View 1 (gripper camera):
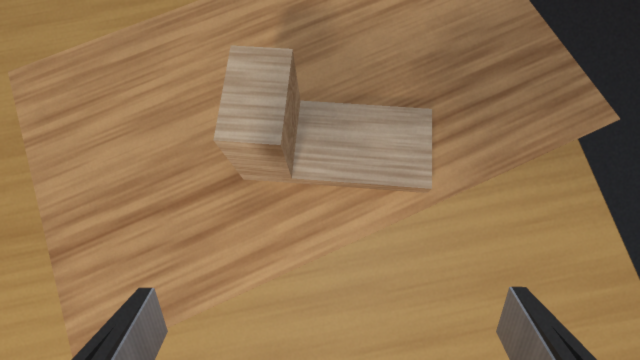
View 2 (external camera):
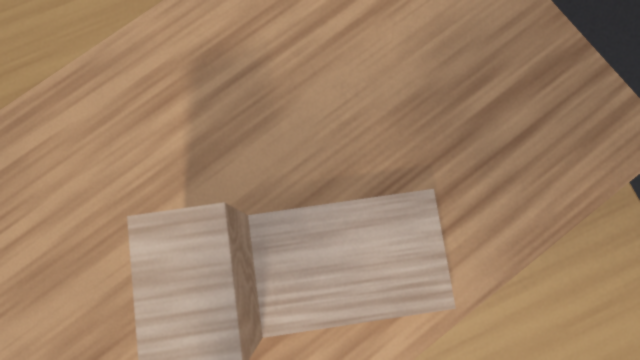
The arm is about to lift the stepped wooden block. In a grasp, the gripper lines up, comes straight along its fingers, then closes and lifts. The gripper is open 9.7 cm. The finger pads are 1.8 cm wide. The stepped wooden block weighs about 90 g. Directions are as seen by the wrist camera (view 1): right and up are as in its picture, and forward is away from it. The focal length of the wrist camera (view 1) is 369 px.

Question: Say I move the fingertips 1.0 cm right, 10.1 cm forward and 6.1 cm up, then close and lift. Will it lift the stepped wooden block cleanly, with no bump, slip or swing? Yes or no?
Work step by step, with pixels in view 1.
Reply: Open fingertips: (257, 138) and (430, 136)
Their height above the table: 3.1 cm
Way in: a finger hits the stepped wooden block at (243, 145).
Answer: No
